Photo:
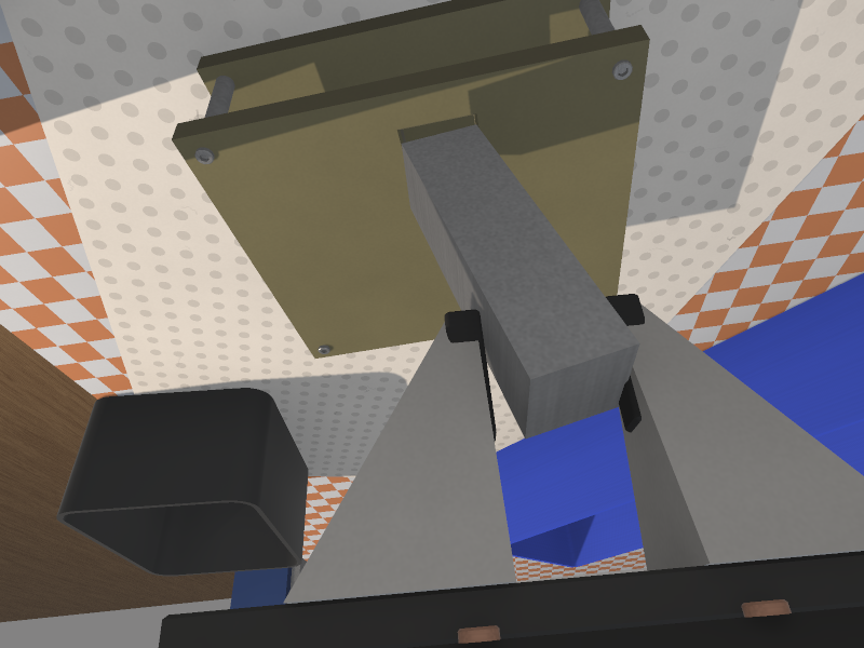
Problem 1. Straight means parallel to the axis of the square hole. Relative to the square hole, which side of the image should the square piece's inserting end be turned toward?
Right
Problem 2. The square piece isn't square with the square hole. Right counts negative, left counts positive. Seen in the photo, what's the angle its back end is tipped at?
-15°
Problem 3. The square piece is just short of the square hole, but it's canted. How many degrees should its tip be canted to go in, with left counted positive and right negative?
-15°
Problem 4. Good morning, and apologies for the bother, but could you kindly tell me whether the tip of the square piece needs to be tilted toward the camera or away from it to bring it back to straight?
Toward
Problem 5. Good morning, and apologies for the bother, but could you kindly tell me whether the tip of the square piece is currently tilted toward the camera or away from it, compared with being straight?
Away
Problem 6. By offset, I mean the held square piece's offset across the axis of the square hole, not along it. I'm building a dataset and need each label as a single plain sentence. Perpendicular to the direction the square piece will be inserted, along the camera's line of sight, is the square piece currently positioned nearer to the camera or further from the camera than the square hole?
It is positioned nearer to the camera.
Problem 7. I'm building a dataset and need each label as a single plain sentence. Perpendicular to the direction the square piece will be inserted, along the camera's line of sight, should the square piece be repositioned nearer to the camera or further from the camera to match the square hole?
It should be repositioned further from the camera.
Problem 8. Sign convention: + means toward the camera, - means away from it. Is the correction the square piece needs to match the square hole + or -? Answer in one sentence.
The correction is -.
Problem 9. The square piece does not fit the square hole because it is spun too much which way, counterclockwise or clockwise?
clockwise
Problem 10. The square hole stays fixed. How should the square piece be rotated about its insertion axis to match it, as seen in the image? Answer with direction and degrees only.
counterclockwise 6 degrees
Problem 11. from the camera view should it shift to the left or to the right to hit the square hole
to the right
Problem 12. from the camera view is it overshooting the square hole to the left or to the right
to the left
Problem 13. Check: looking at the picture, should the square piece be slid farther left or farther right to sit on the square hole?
Farther right
